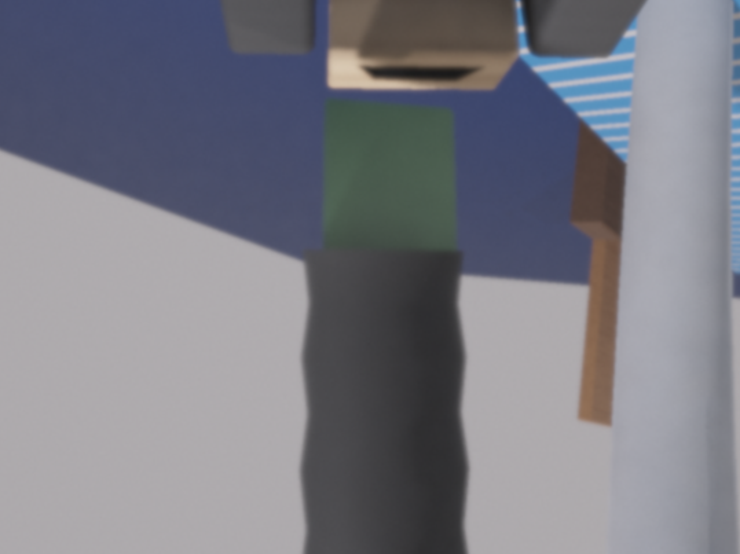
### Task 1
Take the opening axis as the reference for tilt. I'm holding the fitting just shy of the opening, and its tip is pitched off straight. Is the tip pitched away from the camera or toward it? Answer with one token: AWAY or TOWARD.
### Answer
TOWARD
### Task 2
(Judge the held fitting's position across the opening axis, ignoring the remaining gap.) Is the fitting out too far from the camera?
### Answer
No
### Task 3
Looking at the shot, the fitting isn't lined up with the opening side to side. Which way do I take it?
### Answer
Right
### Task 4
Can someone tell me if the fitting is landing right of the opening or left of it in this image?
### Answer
It's landing left of it.
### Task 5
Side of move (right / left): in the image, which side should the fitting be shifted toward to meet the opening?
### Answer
Right
